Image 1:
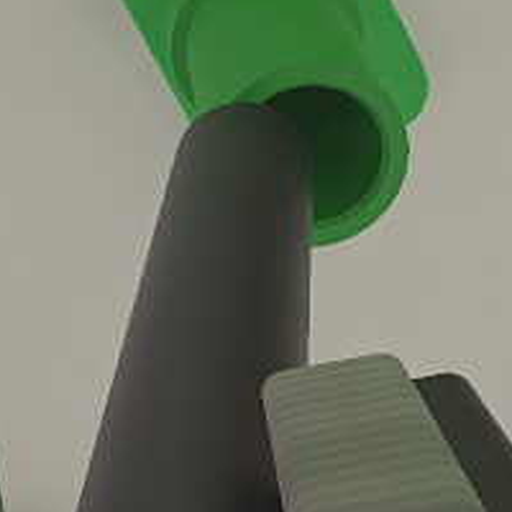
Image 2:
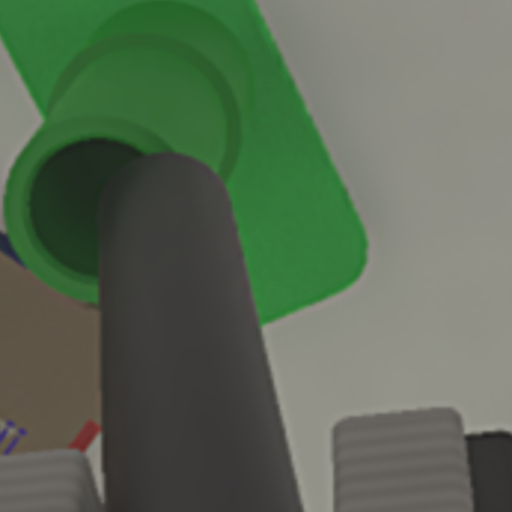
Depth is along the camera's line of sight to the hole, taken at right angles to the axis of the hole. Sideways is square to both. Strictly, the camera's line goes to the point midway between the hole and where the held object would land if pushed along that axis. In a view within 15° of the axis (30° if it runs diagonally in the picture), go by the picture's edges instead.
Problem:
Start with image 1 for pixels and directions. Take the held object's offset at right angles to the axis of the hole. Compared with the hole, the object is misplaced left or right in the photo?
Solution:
Left
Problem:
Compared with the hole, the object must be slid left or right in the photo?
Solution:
Right
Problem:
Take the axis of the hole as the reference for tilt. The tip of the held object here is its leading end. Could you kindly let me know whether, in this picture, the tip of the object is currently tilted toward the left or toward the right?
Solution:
The tip is tilted toward the right.
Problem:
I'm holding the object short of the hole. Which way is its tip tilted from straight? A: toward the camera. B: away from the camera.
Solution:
B
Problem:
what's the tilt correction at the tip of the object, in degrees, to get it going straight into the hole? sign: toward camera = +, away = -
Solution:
+5.7°
